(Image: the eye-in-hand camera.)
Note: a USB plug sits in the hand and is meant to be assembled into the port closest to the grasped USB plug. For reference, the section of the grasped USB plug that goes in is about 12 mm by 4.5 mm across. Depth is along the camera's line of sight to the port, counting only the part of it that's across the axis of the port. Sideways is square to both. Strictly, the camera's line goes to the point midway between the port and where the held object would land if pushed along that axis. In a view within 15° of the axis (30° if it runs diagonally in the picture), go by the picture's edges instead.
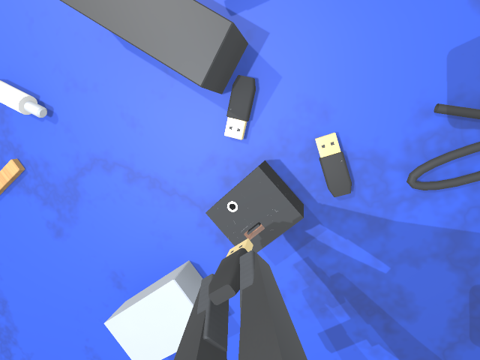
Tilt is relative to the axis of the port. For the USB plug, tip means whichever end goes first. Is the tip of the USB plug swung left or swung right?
It's swung left.
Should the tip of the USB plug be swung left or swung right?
It should be swung right.
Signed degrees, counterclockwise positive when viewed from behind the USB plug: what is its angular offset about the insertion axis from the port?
-6
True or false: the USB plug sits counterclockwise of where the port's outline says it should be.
False.
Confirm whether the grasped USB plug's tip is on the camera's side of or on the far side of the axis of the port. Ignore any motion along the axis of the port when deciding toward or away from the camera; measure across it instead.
camera's side
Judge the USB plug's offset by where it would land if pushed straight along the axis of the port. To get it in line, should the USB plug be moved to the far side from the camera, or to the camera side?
To the far side from the camera, 1.2 mm.
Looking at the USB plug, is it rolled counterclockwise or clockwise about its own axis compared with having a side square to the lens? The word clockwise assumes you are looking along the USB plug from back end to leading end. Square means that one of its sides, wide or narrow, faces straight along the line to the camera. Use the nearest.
clockwise
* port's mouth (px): (254,231)
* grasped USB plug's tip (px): (241,247)
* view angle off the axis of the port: 25 degrees
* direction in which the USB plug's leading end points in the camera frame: [0.20, -0.23, 0.95]
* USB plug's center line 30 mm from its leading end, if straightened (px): (224,280)
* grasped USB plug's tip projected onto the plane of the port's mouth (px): (251,227)
